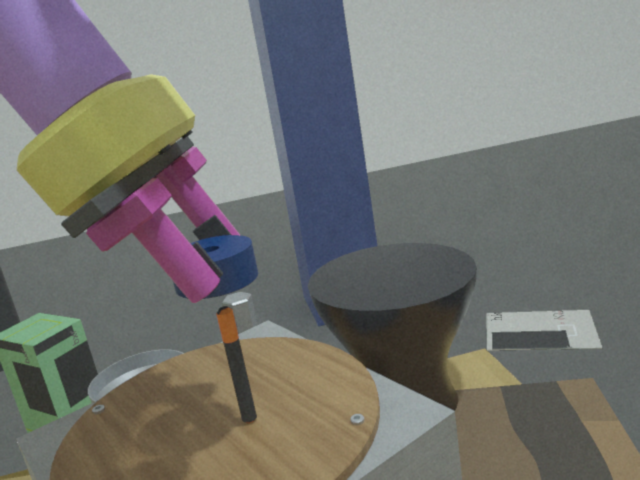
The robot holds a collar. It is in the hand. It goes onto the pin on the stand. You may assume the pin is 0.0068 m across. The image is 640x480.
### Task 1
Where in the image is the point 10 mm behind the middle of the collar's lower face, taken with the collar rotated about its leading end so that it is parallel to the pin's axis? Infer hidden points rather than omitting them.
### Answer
(211, 258)
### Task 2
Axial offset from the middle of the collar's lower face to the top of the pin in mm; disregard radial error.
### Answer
11.9 mm
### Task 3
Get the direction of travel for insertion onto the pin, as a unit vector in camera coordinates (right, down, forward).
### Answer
[0.16, 0.94, 0.31]
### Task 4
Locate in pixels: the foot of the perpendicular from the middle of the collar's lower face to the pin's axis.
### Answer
(217, 281)
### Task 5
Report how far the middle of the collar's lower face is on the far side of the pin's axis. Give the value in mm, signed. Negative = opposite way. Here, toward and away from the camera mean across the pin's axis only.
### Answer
0.0
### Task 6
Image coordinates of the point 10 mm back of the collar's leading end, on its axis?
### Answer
(212, 258)
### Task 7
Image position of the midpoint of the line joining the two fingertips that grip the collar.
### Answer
(219, 265)
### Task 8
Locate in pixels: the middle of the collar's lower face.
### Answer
(217, 281)
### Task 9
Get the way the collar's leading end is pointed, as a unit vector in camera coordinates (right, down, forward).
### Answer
[0.16, 0.94, 0.30]
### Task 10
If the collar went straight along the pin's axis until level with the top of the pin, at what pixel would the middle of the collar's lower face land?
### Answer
(223, 308)
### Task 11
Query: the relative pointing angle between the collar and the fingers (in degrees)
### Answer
27°
